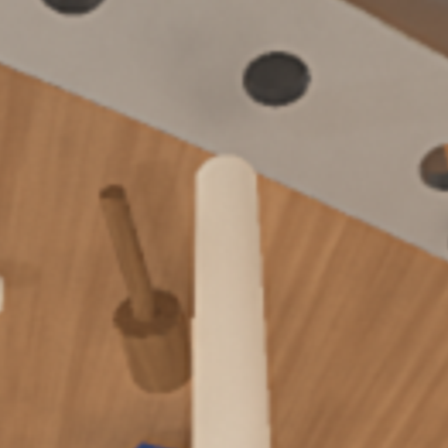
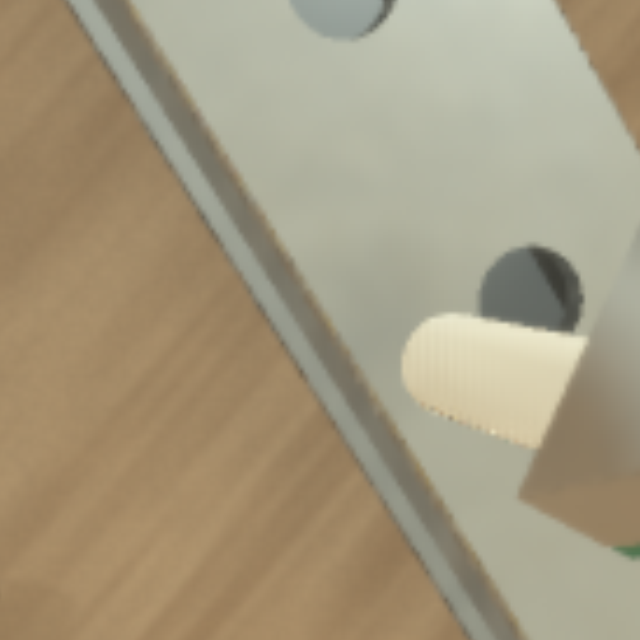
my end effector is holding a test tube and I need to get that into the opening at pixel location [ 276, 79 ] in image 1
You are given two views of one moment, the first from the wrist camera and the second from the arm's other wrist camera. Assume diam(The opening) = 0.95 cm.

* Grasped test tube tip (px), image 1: (226, 176)
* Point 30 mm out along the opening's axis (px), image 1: (292, 224)
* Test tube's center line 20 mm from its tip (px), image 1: (228, 279)
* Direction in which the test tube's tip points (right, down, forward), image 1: [0.00, -0.75, 0.66]
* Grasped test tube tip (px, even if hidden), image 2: (448, 363)
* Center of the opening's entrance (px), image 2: (531, 301)
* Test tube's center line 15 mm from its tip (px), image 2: (500, 378)
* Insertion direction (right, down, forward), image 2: [-0.26, -0.18, 0.95]
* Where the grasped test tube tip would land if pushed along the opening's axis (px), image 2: (414, 351)
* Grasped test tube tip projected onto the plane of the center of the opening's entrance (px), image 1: (224, 128)
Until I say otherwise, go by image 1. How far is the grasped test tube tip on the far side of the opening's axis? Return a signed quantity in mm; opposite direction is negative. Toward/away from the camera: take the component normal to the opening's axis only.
7.9
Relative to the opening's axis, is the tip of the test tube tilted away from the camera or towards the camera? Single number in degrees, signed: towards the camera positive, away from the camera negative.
-1.2
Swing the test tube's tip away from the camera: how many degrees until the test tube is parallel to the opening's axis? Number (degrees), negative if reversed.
-1.2
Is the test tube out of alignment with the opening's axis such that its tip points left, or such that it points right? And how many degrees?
0.6° right
